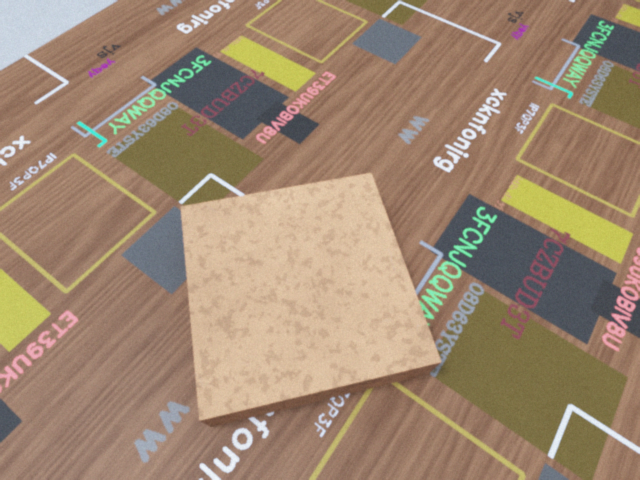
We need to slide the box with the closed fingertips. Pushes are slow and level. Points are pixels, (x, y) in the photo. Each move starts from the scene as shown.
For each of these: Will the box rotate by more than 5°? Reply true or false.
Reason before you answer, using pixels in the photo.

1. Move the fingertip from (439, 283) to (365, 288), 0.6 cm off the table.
Center of mass: (299, 287)
The line of the push goes through the center of mass.
That leaves almost no lever to turn it.
Answer: false

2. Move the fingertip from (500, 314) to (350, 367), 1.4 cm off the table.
Center of mass: (299, 287)
Looking along the push, its line passes 4.2 cm left of the center of mass.
Pushing on the left turns it clockwise.
Answer: true

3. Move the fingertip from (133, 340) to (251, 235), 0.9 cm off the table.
Center of mass: (299, 287)
Looking along the push, its line passes 3.8 cm left of the center of mass.
Pushing on the left turns it clockwise.
Answer: true

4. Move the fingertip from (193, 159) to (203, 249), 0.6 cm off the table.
Center of mass: (299, 287)
Looking along the push, its line passes 4.2 cm right of the center of mass.
Pushing on the right turns it counterclockwise.
Answer: true

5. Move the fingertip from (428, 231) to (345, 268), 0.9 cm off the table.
Center of mass: (299, 287)
The line of the push goes through the center of mass.
That leaves almost no lever to turn it.
Answer: false
